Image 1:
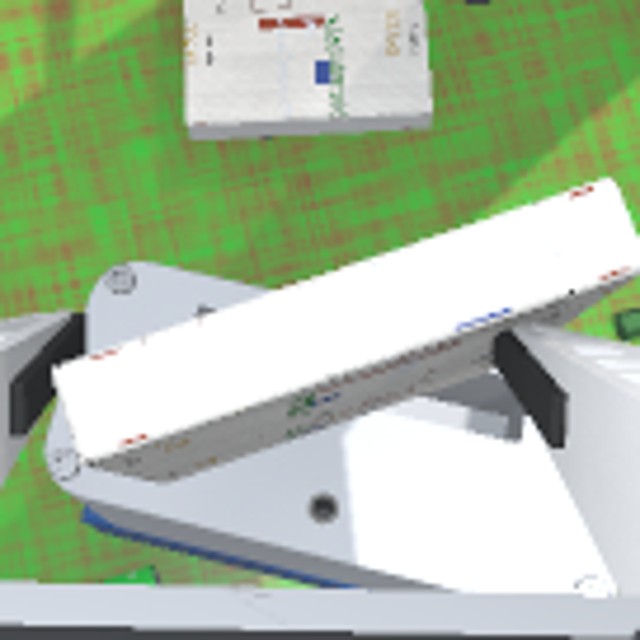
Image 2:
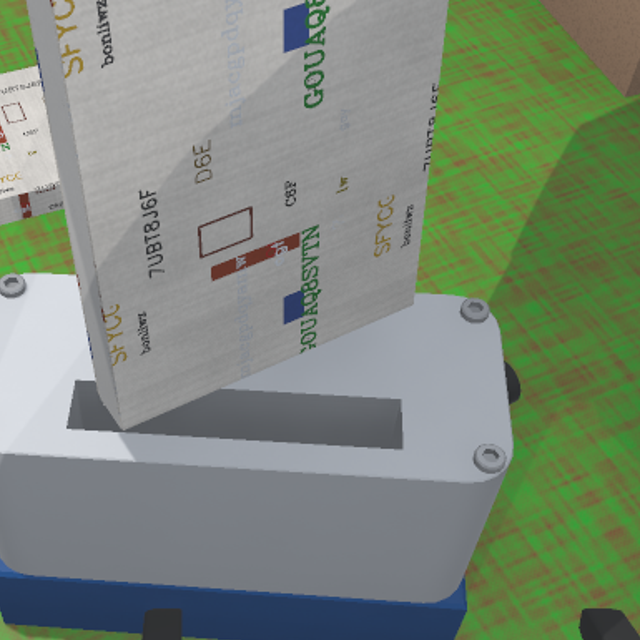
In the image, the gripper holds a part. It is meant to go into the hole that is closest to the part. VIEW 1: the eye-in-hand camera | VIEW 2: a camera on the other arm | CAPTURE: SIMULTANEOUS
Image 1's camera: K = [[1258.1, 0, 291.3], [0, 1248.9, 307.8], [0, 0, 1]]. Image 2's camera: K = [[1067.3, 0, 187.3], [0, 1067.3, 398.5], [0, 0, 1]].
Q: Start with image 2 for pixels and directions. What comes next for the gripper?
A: Swing the part's tail end 3° right and 7° closer to the camera, pivoting on its bottom. Twist it 33° clockwise, as seen from its tail end. Move the part 0.5 cm left and 0.9 cm closer to the camera. Then push it straight in.
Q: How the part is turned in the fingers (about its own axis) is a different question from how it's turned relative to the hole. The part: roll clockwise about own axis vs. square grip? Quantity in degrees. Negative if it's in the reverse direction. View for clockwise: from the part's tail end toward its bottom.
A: -21
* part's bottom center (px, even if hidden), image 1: [324, 397]
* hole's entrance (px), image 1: [356, 373]
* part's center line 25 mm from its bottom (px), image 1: [329, 384]
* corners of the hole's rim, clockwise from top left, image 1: [198, 305], [532, 382], [520, 444], [181, 364]
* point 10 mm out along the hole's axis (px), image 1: [357, 361]
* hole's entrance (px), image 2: [235, 413]
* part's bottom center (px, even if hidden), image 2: [260, 349]
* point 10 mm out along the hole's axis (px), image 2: [236, 385]
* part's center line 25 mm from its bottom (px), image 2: [257, 255]
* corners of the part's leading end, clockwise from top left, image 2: [100, 396], [381, 278], [410, 305], [123, 430]
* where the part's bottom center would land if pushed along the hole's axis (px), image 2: [258, 382]
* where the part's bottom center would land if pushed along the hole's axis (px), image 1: [324, 408]
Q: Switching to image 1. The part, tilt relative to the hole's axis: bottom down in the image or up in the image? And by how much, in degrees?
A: 7° up
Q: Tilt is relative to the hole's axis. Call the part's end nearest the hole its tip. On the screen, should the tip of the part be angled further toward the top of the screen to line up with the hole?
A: No
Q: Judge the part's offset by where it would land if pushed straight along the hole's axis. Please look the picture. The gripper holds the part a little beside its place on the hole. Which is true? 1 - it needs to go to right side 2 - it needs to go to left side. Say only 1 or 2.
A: 1
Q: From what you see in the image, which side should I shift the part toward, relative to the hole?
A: The right
